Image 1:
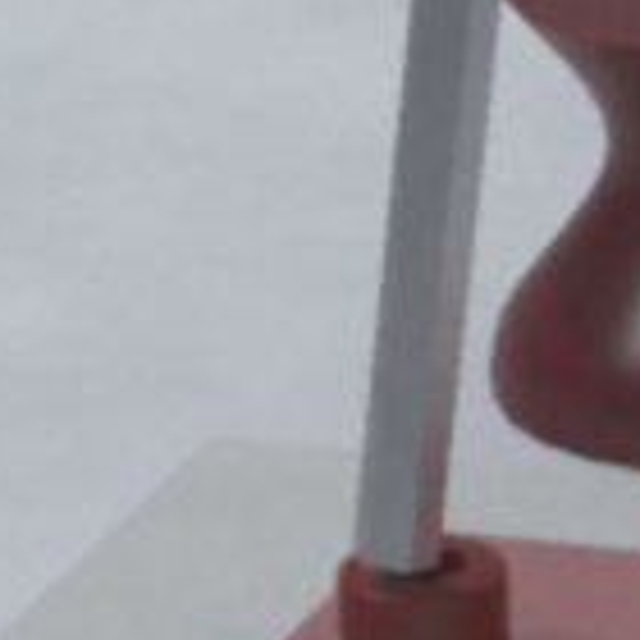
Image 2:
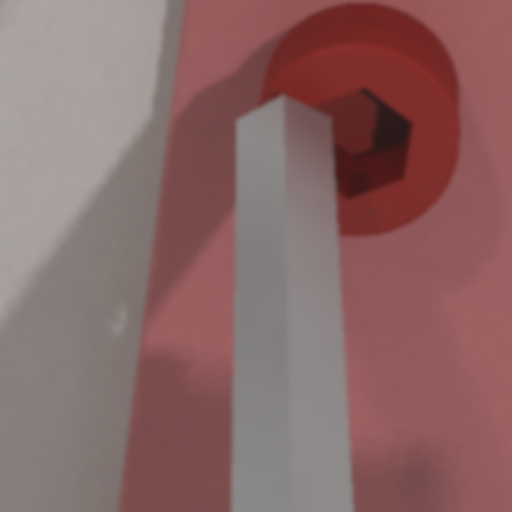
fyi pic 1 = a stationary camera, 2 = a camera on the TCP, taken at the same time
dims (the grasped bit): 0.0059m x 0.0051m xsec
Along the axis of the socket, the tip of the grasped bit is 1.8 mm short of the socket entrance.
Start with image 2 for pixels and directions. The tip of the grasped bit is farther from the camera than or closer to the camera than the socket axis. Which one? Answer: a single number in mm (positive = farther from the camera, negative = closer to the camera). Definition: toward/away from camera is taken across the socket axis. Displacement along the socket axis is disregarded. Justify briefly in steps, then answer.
Image 2: tip at [284, 139], socket at [356, 143]
Image 1: tip at [394, 561], socket at [421, 564]
Let g be the gap along the axis, d the offset away from image 2's camera, and s the offset to the right in image 2
s ≈ -3.9 mm
In image 2 it looks 0.2 mm out along the axis: 0.35 g + 0.94 d + 0.04 s = 0.2
In image 1 it looks 0.3 mm out along the axis: 0.92 g - 0.14 d + 0.36 s = 0.3
Solving: g = 1.8 mm, d = -0.3 mm
=> -0.3
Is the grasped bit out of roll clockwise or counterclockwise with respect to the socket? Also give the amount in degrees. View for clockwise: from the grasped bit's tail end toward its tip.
counterclockwise, 9°
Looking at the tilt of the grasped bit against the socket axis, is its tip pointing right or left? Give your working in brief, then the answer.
Tip at [284, 139]
30 mm back along its center line: [291, 455]
If it were straight, that would be at [241, 377]
The difference has a component of 59.7 px right
At about 22.66 px/mm, that's 59.7 / 22.66 = 2.6 mm
Its tail end leans asin(2.6 / 30) = 5° that way, so its tip points left
=> left
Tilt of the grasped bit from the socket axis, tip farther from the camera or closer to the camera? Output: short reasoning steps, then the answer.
Tip at [284, 139]
30 mm back along its center line: [291, 455]
If it were straight, that would be at [241, 377]
The difference has a component of 74.1 px farther from the camera
At about 20.46 px/mm, that's 74.1 / 20.46 = 3.6 mm
Its tail end leans asin(3.6 / 30) = 7° that way, so its tip points closer to the camera
=> closer
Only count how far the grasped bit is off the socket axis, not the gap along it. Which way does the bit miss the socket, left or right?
left
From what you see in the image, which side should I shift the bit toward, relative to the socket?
The right
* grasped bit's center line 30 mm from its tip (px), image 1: [441, 134]
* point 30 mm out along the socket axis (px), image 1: [402, 146]
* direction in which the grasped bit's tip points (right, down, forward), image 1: [-0.03, 0.92, 0.38]
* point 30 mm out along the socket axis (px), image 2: [331, 378]
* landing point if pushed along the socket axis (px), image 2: [286, 128]
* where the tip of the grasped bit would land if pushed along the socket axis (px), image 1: [395, 585]
